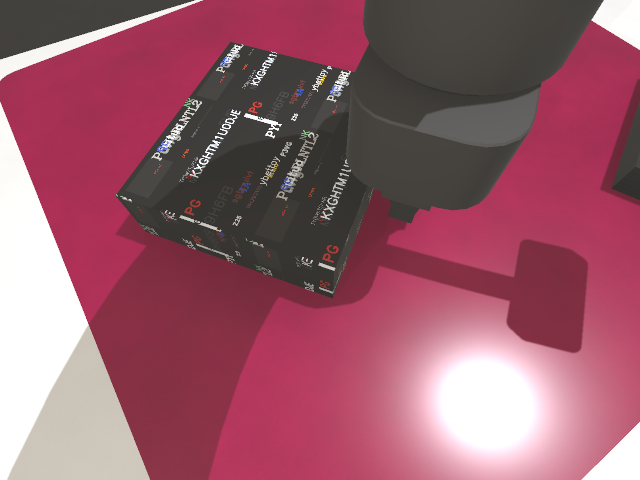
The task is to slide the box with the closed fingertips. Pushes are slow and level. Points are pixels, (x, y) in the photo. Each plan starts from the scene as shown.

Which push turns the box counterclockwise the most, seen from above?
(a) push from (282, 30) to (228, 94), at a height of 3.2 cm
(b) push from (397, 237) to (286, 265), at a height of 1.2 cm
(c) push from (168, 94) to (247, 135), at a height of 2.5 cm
(a)

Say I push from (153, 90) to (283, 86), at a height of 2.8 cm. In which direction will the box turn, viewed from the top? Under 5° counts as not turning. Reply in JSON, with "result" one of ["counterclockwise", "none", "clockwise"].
{"result": "clockwise"}

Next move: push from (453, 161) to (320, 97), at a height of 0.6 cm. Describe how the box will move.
It slides, and turns counterclockwise by about 35° (seen from above).

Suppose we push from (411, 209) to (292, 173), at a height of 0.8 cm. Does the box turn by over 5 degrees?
No.

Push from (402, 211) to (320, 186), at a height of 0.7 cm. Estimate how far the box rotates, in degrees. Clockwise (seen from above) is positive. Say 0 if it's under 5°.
0

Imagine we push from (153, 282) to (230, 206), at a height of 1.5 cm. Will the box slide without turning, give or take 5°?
Yes.
